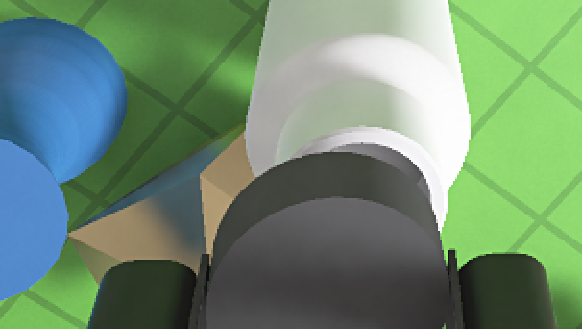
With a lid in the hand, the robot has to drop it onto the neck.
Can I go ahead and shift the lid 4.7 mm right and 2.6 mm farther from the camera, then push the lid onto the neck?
Not yet. Swing the lid's tail end 3° left, pivoting on its leading end. Then make that move, and push it straight on.
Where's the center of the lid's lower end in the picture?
(327, 251)
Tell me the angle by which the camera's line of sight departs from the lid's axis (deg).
35°
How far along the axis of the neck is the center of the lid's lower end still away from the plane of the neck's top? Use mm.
14.9 mm
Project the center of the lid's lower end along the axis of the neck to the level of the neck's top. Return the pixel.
(330, 195)
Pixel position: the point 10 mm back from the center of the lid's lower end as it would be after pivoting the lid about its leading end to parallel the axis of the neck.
(326, 295)
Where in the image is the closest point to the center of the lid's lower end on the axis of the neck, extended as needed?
(359, 265)
